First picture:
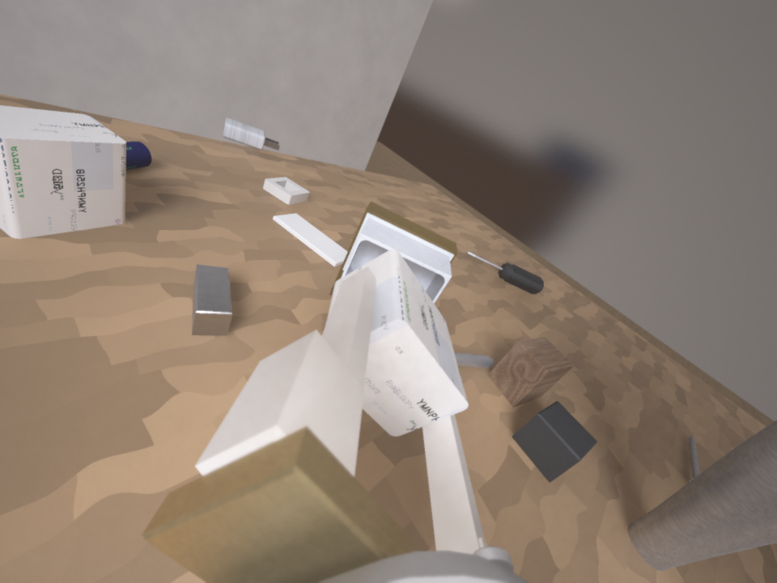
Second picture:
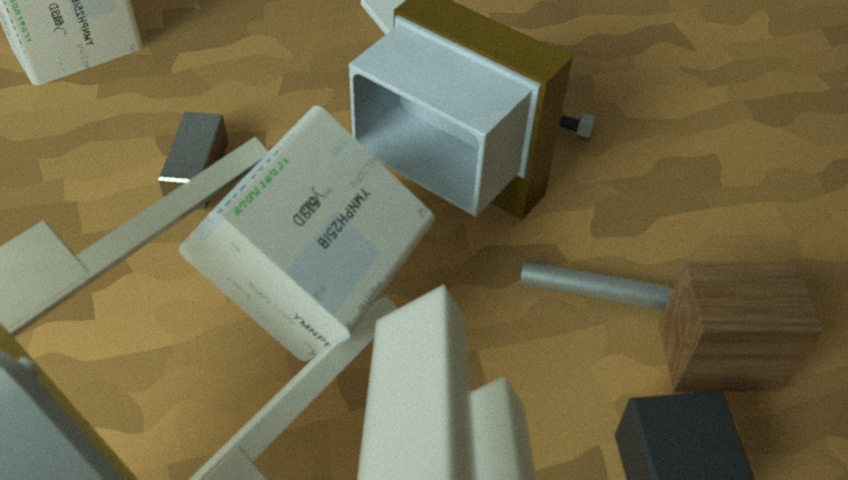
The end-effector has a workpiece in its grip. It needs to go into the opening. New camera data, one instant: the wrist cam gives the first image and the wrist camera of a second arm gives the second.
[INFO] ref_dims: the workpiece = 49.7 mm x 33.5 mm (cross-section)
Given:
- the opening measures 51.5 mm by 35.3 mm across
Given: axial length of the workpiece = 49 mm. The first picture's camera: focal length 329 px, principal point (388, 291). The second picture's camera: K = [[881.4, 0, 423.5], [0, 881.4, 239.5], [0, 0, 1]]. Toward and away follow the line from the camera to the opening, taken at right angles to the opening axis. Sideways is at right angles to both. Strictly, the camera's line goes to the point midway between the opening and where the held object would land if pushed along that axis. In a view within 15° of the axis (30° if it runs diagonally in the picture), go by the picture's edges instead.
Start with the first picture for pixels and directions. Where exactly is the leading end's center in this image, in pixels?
(392, 305)
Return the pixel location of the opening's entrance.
(391, 283)
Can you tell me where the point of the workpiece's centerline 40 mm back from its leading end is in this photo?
(396, 367)
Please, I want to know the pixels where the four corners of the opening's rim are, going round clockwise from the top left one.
(361, 237), (447, 278), (418, 324), (339, 288)
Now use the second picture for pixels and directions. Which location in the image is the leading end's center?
(353, 183)
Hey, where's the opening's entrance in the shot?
(413, 142)
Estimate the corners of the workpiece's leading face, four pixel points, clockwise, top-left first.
(317, 102), (438, 218), (385, 254), (273, 149)
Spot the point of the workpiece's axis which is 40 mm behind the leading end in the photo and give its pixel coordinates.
(279, 270)
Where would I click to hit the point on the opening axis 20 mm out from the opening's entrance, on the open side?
(375, 176)
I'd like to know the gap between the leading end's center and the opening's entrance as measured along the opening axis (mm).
32.0 mm
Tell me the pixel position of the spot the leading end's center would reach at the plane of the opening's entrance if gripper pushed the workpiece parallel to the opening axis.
(415, 127)
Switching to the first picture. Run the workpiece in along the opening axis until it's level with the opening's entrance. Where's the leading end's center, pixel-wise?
(398, 274)
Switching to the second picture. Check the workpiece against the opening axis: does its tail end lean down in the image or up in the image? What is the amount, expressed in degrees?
down, 6°
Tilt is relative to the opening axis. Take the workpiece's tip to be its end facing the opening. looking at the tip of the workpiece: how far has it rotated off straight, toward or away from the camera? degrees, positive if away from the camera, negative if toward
+5°
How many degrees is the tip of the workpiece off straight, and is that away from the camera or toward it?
5°, away from the camera
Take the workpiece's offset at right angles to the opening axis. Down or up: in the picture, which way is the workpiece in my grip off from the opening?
up
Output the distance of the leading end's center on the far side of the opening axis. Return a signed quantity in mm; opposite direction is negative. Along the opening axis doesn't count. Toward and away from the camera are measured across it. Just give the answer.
-6.6
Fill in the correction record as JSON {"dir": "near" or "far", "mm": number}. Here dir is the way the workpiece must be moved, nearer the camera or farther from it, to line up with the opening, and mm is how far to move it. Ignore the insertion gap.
{"dir": "far", "mm": 6.6}
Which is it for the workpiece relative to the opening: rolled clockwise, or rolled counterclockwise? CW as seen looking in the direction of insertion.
clockwise
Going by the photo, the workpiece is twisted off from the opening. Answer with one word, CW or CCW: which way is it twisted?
CW
